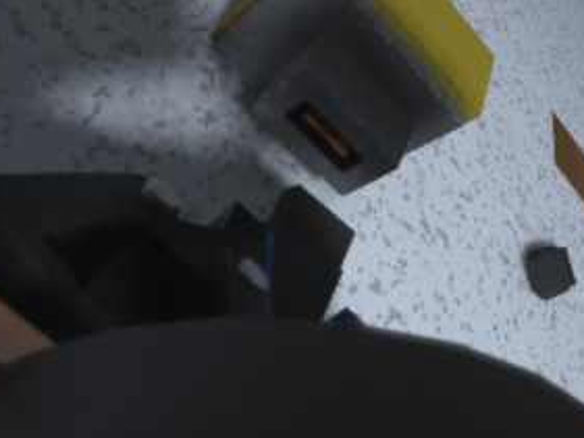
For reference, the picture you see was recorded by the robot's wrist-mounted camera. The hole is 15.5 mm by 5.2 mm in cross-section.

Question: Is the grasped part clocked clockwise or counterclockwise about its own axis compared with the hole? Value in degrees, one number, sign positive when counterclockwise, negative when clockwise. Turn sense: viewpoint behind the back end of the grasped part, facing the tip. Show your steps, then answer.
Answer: Across its tip, its midline runs from [291, 185] to [348, 234]
Matched to the hole, that would run from [290, 186] to [349, 233]
So it's rolled about 2° clockwise
So: -2
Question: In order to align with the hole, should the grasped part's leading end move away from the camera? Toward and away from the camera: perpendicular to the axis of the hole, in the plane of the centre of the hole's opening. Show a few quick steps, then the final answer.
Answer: Tip at [320, 210], hole at [324, 137]
Gap along the axis ≈ 15.0 mm
Pushed straight in, it lands at [345, 161]
Its miss has a component of 11.0 px away from the camera
Scale that way ≈ 3.67 px/mm
Offset = 11.0 / 3.67 = 3.0 mm
So: no
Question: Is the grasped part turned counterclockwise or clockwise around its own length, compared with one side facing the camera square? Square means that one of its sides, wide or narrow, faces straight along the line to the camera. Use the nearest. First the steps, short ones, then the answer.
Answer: Across its tip, its midline runs from [291, 185] to [348, 234]
Square to the camera, that would run from [283, 193] to [357, 228]
So it's rolled about 29° clockwise
So: clockwise
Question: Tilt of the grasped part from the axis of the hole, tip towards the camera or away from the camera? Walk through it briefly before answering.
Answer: If it were straight, the grasped part would be seen about 48° from end-on
It's seen about 60° from end-on
Its back end leans 60 - 48 = 12° away from the camera, so its tip points towards the camera
So: towards
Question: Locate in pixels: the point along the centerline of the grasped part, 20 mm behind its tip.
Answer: [277, 302]
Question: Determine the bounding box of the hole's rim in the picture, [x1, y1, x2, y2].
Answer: [288, 104, 359, 169]
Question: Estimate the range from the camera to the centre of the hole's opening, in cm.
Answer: 11.8 cm
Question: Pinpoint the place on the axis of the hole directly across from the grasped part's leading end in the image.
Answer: [297, 185]
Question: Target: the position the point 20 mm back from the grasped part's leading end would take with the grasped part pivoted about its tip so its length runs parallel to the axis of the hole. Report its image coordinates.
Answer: [280, 291]
